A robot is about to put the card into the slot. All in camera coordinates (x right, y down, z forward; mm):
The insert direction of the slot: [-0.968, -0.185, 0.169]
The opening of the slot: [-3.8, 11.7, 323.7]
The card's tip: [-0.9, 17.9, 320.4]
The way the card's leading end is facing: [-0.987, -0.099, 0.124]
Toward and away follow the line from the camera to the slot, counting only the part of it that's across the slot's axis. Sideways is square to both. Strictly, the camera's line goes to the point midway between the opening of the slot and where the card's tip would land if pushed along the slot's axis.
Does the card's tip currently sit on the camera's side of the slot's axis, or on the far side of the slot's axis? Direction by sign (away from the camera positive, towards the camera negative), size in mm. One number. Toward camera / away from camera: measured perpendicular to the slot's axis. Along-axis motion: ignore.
-2
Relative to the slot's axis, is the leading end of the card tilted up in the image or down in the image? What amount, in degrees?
5 degrees down
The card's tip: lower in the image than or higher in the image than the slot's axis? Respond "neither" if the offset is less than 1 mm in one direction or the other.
lower
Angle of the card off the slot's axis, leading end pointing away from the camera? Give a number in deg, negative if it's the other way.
-2
